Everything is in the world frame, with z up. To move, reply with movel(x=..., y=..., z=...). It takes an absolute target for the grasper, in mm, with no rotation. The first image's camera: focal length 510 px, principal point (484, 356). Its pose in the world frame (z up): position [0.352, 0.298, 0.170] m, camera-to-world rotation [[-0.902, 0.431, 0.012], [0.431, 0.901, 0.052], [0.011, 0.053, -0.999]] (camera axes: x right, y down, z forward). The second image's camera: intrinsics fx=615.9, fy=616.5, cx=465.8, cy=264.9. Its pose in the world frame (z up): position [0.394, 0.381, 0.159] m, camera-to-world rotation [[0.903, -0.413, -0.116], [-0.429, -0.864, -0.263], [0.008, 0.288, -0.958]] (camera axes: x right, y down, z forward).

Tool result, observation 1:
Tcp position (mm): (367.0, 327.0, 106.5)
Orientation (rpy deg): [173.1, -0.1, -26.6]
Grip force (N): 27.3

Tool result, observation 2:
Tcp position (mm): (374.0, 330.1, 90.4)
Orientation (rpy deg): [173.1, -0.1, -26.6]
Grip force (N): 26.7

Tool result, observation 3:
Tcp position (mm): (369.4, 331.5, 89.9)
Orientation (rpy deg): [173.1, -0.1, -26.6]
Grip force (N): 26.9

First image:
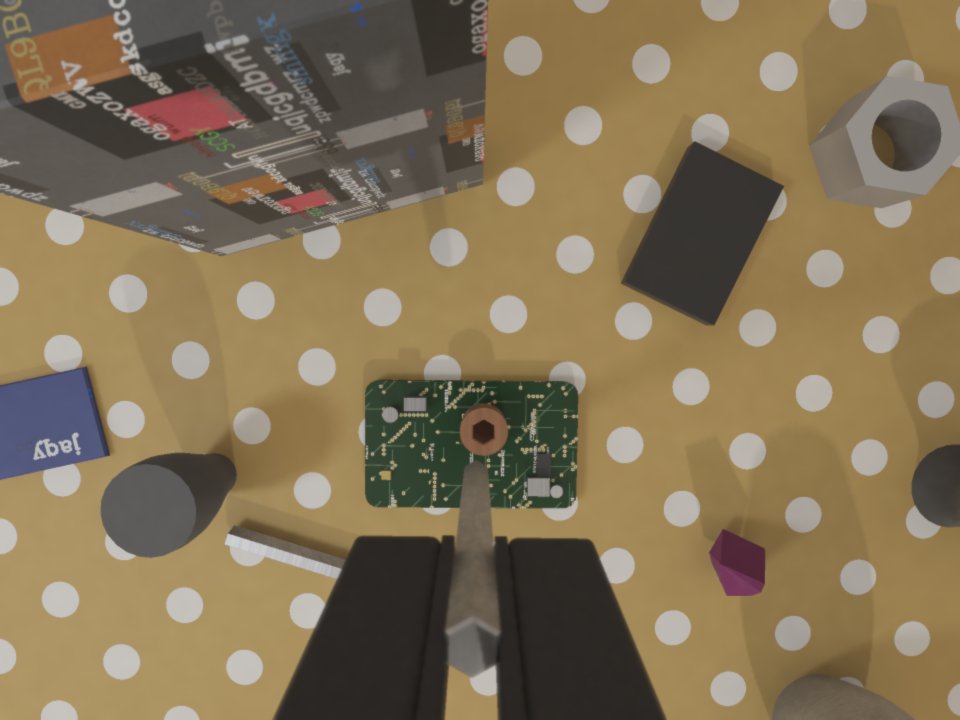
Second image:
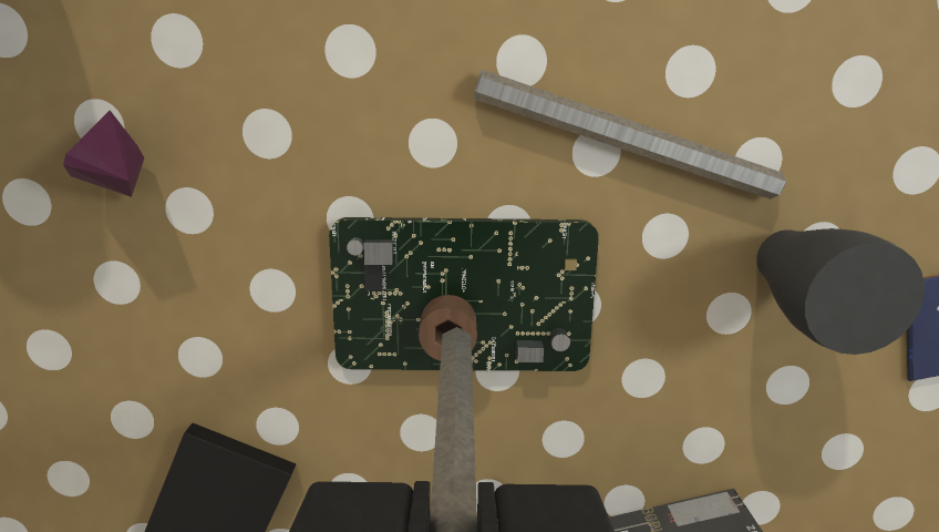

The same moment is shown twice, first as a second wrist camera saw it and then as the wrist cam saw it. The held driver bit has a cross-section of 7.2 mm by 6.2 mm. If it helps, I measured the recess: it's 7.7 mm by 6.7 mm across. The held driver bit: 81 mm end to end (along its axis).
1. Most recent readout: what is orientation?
[173.1, -0.1, -26.6]

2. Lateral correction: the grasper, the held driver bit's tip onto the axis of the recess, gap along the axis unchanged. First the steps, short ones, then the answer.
Now at (369.4, 331.5, 89.9)
Move by (-5.2, -5.5, 0.0)
x: 369.4 - 5.2 = 364.2
y: 331.5 - 5.5 = 326.0
z: 89.9 + 0.0 = 89.9
=> movel(x=364.2, y=326.0, z=89.9)

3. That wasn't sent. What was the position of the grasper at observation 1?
(367.0, 327.0, 106.5)
